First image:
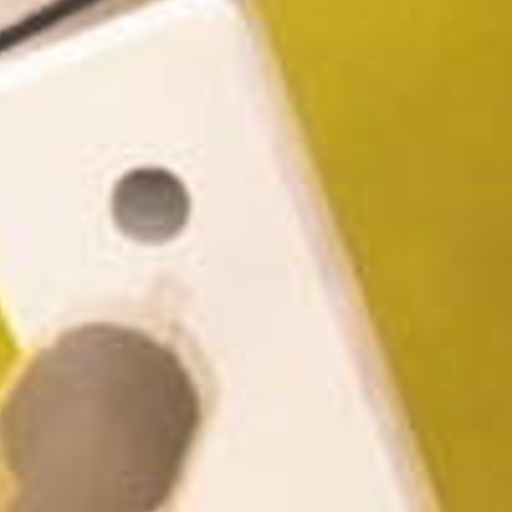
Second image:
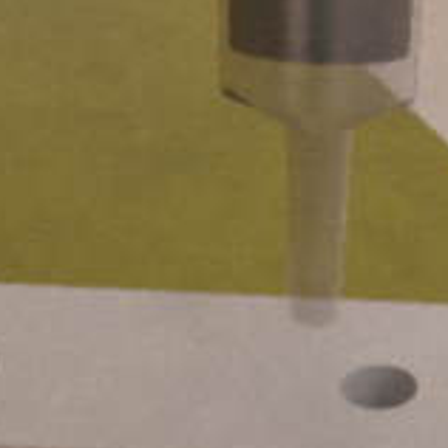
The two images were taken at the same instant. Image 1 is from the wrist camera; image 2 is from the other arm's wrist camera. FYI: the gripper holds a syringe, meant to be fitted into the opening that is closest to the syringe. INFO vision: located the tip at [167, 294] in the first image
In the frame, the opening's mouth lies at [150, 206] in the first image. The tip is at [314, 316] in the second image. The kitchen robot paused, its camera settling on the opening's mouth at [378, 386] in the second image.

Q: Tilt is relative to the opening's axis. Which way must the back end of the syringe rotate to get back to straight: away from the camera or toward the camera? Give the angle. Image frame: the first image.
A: Toward the camera, 2.2°

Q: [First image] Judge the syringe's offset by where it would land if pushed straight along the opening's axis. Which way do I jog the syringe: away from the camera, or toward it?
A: toward

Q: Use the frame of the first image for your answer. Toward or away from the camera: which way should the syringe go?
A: Toward the camera
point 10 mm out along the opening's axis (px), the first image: [145, 244]
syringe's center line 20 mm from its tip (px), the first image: [120, 388]
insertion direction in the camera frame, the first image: [0.02, -0.56, 0.83]
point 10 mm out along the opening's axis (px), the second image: [377, 297]
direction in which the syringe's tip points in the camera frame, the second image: [-0.05, 0.88, 0.46]
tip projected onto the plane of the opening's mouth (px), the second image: [318, 380]
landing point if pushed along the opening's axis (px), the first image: [170, 265]

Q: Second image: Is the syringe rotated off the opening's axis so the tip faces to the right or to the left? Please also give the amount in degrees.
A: 3.7 deg left

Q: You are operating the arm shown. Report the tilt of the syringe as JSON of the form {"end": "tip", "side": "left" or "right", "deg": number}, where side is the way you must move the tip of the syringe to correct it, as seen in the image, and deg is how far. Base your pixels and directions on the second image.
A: {"end": "tip", "side": "right", "deg": 3.7}
